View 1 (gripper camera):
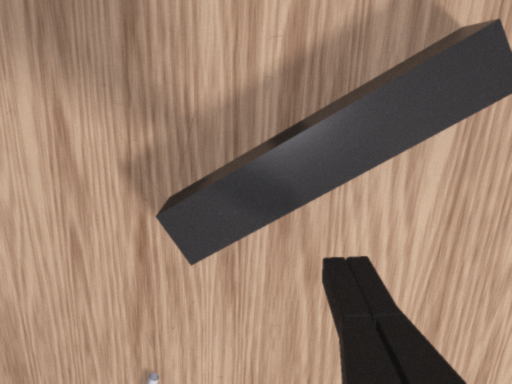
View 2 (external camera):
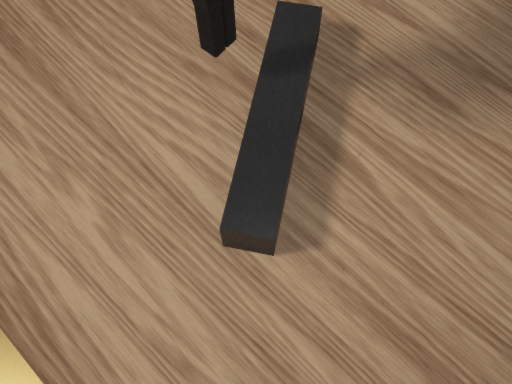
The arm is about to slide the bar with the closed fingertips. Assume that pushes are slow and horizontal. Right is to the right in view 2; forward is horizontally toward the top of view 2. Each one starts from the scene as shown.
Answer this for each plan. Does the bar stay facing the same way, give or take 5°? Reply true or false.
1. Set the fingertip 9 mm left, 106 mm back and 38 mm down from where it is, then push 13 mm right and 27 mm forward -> true
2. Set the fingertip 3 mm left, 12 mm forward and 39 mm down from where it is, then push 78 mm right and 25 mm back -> false
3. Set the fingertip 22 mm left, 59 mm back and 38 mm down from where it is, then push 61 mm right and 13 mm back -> false
